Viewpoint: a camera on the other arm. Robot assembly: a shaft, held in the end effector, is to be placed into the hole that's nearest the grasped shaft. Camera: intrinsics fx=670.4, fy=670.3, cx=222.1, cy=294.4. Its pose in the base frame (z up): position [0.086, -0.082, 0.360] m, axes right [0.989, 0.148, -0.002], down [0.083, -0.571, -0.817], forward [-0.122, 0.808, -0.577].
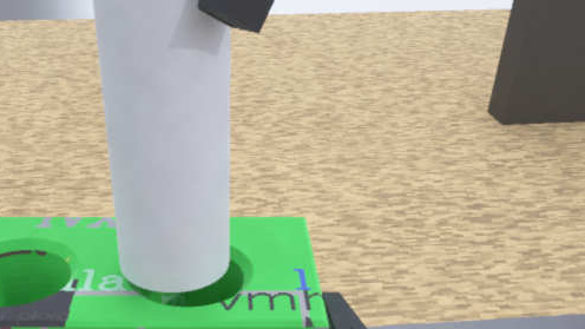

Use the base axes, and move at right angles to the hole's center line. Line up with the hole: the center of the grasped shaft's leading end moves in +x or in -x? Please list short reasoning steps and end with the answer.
Move right ≈ 3.3 mm, along [0.98, 0.22, 0.00]
Move away from the camera ≈ 1.0 mm, along [-0.22, 0.98, -0.01]
x: 3.3 × 0.98 + 1.0 × -0.22 = 3.0 mm
Answer: +x
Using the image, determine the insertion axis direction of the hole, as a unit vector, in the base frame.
[0.00, -0.01, -1.00]
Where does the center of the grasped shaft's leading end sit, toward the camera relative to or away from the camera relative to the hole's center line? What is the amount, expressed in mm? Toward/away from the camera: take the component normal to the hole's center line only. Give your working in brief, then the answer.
Tip at [174, 261], hole at [190, 270]
Gap along the axis ≈ 2.9 mm
Pushed straight in, it lands at [175, 273]
Its miss has a component of 2.4 px toward the camera
Scale that way ≈ 2.45 px/mm
Offset = 2.4 / 2.45 = 1.0 mm
Answer: Toward, 1.0 mm
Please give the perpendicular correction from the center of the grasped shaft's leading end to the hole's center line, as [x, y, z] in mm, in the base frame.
[3.0, 1.7, 0.0]
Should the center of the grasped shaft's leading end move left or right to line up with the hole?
Right
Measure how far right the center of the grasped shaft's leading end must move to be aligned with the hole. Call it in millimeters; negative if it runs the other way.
+3.3
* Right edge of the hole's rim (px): [244, 268]
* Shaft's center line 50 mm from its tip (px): [163, 19]
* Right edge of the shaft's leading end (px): [228, 259]
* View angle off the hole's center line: 57°
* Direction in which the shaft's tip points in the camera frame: [0.00, 0.82, 0.57]
